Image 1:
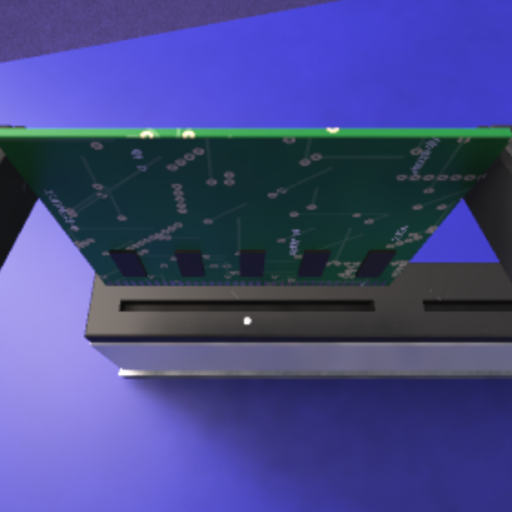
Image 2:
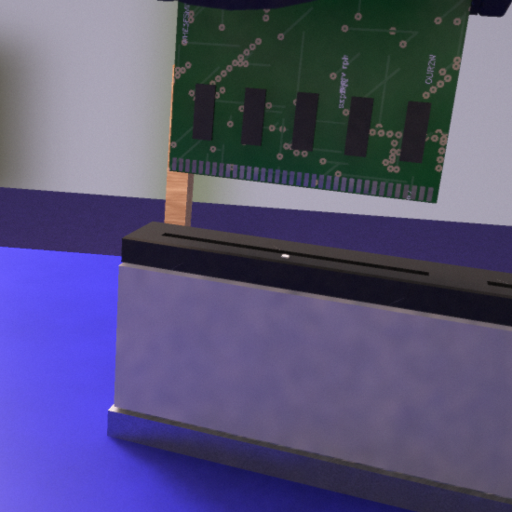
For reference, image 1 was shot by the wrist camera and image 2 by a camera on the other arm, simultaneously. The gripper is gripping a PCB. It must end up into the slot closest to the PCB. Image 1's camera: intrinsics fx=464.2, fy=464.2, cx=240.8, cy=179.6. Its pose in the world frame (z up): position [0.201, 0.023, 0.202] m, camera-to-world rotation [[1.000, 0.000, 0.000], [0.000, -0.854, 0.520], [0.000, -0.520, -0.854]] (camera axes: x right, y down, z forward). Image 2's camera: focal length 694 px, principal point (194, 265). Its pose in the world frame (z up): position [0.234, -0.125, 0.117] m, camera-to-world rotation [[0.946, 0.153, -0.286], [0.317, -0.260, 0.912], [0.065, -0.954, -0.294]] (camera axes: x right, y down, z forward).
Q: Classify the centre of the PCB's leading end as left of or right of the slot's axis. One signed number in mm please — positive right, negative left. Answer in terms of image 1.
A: -0.1
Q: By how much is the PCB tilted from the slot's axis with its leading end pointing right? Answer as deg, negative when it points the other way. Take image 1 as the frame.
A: 0
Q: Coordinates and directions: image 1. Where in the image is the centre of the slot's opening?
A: (247, 305)
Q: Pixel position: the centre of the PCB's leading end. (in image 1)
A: (247, 283)
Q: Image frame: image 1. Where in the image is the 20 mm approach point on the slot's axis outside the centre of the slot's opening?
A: (247, 283)
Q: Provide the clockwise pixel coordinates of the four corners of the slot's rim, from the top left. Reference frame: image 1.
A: (120, 299), (373, 299), (375, 311), (118, 311)
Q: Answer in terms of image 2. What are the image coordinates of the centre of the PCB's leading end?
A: (295, 186)
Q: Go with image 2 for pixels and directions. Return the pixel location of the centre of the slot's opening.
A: (288, 253)
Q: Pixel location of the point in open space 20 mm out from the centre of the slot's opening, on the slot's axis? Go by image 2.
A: (296, 182)
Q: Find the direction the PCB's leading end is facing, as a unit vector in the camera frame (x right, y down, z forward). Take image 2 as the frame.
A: [-0.07, 0.95, 0.29]
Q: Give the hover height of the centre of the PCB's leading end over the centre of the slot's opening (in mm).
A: 19.0
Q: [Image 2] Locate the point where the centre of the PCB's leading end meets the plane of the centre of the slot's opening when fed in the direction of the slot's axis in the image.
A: (288, 252)
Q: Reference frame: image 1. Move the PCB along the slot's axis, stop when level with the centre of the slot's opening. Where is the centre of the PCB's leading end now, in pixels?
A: (246, 304)
